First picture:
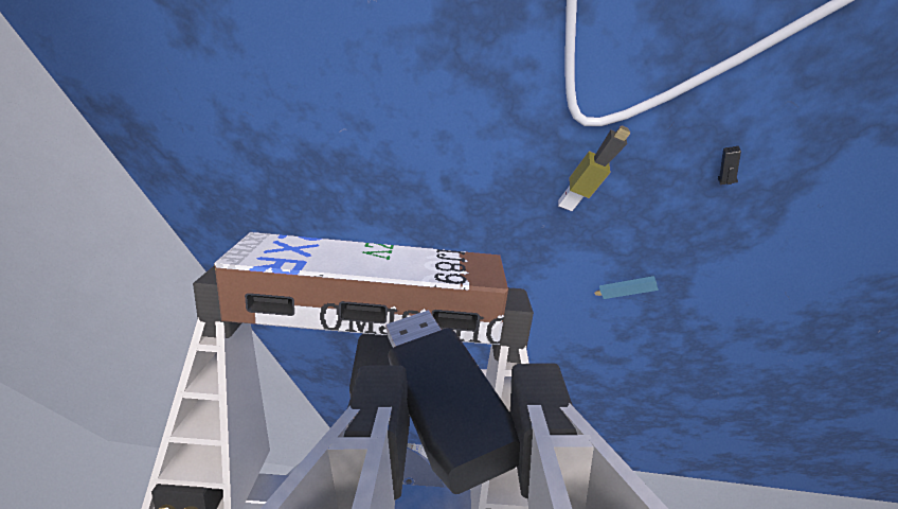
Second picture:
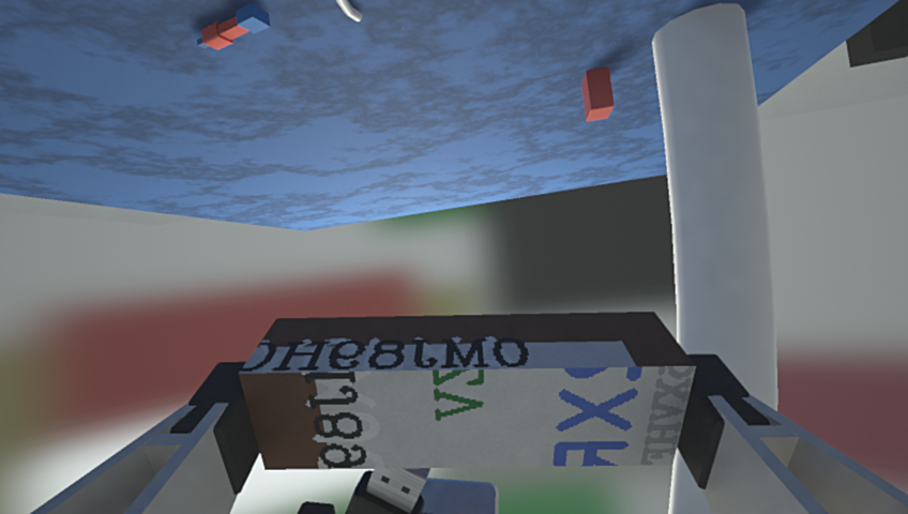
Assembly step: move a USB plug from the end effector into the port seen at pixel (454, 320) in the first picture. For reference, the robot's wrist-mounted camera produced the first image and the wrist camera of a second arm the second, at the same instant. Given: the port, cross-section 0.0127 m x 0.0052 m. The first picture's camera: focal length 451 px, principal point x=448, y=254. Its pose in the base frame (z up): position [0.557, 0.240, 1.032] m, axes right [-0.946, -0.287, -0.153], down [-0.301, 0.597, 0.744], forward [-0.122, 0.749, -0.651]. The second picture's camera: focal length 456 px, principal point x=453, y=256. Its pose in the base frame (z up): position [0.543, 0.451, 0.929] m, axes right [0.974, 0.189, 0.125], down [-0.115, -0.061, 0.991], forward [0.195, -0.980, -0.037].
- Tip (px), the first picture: x=408, y=323
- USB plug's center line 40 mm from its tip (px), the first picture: x=470, y=438
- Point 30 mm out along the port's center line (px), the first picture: x=455, y=391
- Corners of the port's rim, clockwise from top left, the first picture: x=433, y=310, x=478, y=314, x=475, y=330, x=432, y=326
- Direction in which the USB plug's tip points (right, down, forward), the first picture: [-0.36, -0.41, 0.84]
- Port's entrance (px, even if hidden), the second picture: x=342, y=443
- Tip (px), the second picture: x=406, y=460
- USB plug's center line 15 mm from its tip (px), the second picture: x=387, y=503
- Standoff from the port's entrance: 10 mm
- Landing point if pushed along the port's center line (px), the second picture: x=403, y=429
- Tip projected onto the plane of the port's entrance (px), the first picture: x=411, y=305
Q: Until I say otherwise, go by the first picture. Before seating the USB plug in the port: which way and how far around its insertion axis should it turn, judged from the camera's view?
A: clockwise 14°
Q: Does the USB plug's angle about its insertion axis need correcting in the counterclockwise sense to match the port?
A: No.
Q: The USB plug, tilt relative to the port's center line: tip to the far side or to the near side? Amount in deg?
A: Near side, 1°
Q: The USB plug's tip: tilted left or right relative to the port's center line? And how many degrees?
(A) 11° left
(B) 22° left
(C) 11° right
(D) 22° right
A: B
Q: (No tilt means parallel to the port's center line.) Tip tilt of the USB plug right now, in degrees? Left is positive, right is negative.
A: +22°
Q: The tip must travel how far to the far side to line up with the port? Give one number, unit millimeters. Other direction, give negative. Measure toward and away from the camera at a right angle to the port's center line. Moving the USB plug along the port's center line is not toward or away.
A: 4
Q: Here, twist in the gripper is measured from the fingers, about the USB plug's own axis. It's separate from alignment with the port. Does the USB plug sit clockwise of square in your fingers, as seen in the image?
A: No
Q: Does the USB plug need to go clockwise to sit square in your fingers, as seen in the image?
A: Yes
